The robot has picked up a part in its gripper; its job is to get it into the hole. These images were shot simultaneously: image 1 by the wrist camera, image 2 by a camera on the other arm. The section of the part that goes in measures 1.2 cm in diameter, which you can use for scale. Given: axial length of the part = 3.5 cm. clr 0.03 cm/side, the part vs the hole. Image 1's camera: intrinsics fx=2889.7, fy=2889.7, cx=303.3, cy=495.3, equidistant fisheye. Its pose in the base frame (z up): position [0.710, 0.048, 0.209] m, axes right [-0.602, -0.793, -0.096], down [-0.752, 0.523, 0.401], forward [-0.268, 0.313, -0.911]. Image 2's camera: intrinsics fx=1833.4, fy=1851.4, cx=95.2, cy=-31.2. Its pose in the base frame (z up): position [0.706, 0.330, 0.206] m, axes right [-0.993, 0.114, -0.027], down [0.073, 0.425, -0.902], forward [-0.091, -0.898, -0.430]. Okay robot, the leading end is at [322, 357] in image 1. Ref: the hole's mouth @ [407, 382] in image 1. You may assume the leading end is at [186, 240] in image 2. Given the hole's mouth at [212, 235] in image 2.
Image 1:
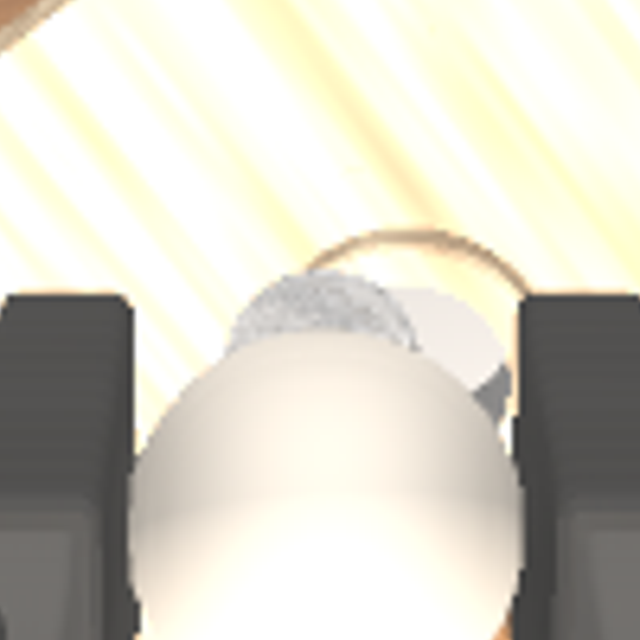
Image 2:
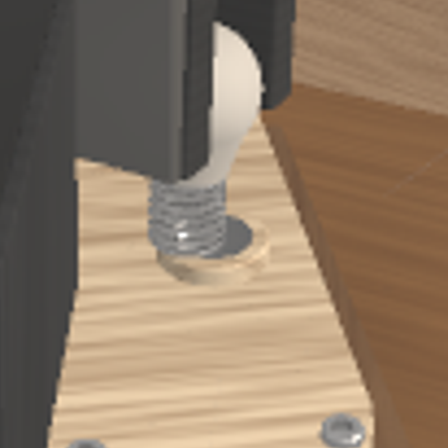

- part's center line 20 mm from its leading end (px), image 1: [324, 490]
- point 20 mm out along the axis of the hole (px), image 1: [384, 516]
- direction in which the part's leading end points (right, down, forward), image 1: [0.00, -0.40, 0.92]
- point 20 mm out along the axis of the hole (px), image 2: [212, 122]
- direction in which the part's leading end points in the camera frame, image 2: [-0.02, 0.94, 0.35]
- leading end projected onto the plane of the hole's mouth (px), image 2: [186, 248]
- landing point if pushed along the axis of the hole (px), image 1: [324, 348]
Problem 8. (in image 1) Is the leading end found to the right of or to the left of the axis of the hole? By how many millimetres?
5.3 mm left
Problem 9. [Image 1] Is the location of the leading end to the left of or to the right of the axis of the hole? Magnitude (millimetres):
5.3 mm left
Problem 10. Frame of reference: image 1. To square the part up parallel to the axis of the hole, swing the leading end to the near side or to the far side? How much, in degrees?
1 degree to the near side
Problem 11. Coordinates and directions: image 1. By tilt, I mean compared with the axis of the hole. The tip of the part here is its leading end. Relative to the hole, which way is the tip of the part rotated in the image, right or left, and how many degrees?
Left, 5 degrees
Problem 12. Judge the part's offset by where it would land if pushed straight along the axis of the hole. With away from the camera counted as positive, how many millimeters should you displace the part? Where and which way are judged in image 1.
1.0 mm
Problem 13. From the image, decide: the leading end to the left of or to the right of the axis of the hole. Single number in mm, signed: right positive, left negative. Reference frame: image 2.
-4.1
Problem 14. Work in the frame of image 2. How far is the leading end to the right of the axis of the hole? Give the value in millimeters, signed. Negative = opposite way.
-4.1
